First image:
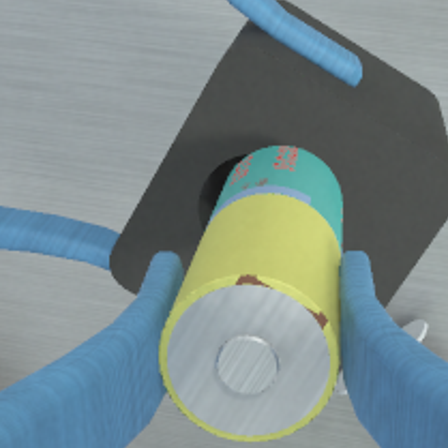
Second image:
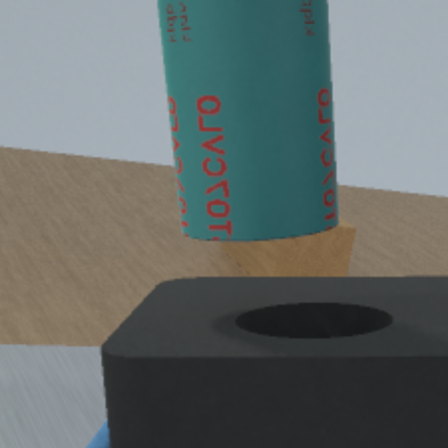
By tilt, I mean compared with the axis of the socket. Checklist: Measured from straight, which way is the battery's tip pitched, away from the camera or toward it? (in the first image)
The tip is pitched 2° away from the camera.

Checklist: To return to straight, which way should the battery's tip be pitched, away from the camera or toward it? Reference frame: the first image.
The tip should be pitched 2° toward the camera.

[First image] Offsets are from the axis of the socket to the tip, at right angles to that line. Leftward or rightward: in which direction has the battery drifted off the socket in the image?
Rightward

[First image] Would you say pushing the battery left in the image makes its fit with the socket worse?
No

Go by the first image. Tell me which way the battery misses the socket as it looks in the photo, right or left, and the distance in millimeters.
Right, 4 millimeters

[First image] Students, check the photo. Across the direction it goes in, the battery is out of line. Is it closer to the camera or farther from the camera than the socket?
Closer

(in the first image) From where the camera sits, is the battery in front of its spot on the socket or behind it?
in front

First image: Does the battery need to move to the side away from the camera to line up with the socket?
Yes
